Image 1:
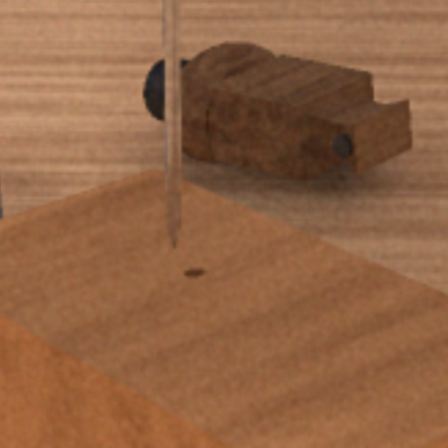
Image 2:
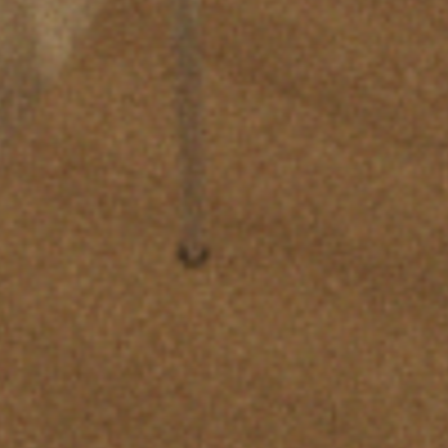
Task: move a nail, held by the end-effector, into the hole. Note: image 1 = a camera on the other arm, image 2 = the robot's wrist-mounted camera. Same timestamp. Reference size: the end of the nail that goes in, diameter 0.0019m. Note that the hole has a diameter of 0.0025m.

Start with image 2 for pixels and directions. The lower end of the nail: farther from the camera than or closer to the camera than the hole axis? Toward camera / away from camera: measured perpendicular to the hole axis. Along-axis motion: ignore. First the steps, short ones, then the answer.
Image 2: tip at (194, 262), hole at (192, 252)
Image 1: tip at (174, 248), hole at (194, 272)
Let g be the gap along the axis, d the offset away from image 2's camera, and s the offset to the right in image 2
s ≈ 0.1 mm
In image 2 it looks -0.7 mm out along the axis: 0.45 g + 0.89 d = -0.7
In image 1 it looks 3.2 mm out along the axis: 0.92 g - 0.21 d - 0.34 s = 3.2
Solving: g = 3.0 mm, d = -2.3 mm
So: closer
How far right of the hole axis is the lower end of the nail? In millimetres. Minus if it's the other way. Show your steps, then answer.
Tip at (194, 262), hole at (192, 252)
Gap along the axis ≈ 3.0 mm
Pushed straight in, it lands at (194, 281)
Its miss has a component of 1.8 px right
Scale that way ≈ 13.64 px/mm
Offset = 1.8 / 13.64 = 0.1 mm
So: 0.1
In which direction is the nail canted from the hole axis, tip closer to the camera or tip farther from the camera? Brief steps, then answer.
Tip at (194, 262)
20 mm back along its center line: (188, 93)
If it were straight, that would be at (196, 117)
The difference has a component of 25.2 px farther from the camera
At about 13.54 px/mm, that's 25.2 / 13.54 = 1.9 mm
Its back end leans asin(1.9 / 20) = 5° that way, so its tip points closer to the camera
So: closer
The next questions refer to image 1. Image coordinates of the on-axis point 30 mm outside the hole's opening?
(168, 32)
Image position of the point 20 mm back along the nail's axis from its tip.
(172, 90)
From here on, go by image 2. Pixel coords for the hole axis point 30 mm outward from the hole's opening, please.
(195, 25)
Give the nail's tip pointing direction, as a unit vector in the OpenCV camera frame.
[0.02, 0.72, 0.69]
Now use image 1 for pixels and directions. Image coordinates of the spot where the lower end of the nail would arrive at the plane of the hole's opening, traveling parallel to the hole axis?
(176, 271)
